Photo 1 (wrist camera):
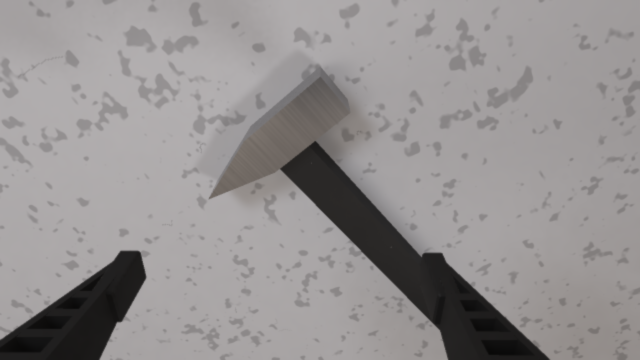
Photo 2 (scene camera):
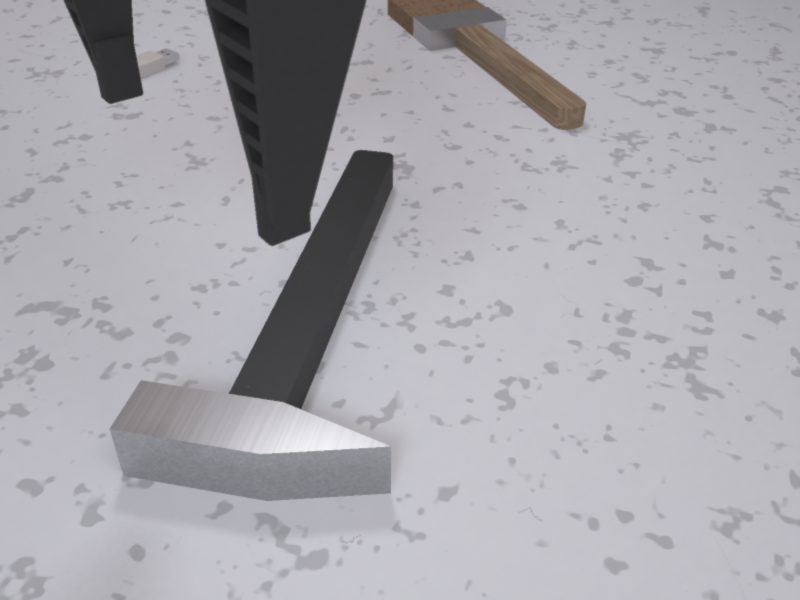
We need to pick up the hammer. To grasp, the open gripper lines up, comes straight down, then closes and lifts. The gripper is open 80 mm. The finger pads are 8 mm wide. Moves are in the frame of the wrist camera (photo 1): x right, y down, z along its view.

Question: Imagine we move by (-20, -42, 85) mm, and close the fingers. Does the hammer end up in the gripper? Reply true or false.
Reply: true
